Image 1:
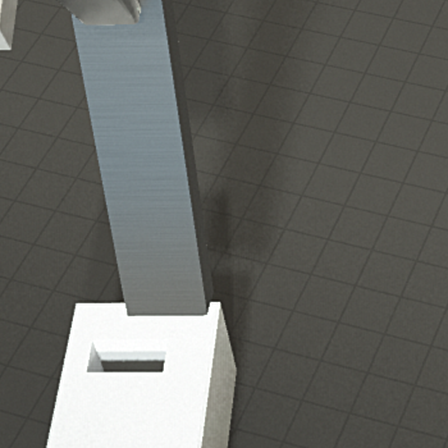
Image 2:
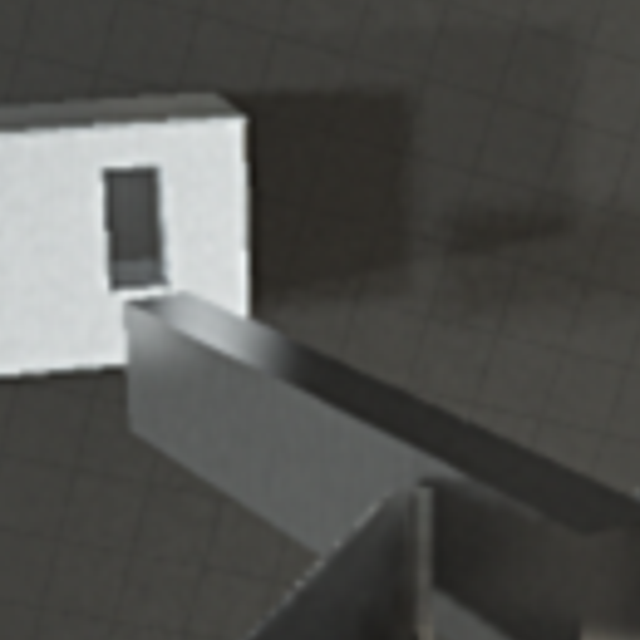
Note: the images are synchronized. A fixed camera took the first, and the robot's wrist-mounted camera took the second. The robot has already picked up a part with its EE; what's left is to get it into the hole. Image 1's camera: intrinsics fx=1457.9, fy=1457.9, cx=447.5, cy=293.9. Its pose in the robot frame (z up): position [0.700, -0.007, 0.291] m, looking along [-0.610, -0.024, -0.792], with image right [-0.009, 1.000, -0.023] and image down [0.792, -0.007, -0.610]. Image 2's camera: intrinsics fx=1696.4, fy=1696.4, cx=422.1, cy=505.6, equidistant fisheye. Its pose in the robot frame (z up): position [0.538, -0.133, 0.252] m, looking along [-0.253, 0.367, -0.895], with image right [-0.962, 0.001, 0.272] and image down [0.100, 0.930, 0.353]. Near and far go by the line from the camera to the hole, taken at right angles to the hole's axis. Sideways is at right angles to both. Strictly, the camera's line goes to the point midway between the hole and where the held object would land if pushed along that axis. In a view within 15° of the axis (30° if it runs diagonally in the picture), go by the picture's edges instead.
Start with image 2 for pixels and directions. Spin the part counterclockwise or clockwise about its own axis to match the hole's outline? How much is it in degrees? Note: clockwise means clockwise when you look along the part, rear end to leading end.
0°
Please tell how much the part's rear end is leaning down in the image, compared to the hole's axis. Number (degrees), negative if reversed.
0
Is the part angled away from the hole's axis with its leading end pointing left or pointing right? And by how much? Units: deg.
Left, 17°
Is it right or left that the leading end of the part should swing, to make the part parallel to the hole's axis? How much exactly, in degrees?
Right, 17°
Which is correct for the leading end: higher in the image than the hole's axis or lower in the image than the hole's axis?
Lower
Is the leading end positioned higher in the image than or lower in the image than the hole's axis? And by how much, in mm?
Lower, 13 mm
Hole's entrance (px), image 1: (127, 355)
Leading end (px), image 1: (170, 304)
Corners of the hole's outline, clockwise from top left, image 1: (92, 339), (168, 339), (163, 372), (86, 372)
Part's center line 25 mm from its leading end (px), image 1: (154, 203)
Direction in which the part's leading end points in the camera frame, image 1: [0.02, 0.82, 0.57]
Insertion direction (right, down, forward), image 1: [0.02, 0.61, 0.79]
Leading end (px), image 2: (157, 360)
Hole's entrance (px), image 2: (137, 228)
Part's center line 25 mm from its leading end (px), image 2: (249, 411)
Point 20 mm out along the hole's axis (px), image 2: (155, 260)
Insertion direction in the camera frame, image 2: [-0.27, -0.35, 0.90]
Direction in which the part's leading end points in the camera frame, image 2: [-0.55, -0.30, 0.78]
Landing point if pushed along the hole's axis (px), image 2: (140, 321)
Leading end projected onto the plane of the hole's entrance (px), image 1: (185, 356)
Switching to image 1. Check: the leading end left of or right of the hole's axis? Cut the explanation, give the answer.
Right
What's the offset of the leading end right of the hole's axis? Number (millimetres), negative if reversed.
+12
